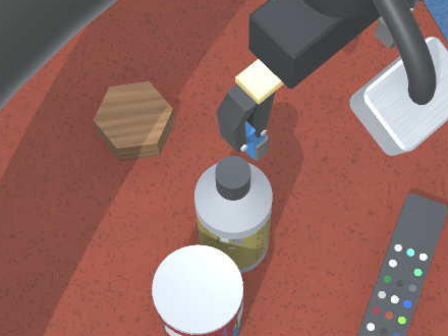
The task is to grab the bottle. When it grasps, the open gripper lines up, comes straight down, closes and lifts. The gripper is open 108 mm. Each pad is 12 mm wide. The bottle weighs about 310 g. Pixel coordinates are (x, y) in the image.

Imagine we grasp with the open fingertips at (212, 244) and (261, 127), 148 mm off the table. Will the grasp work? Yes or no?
Yes
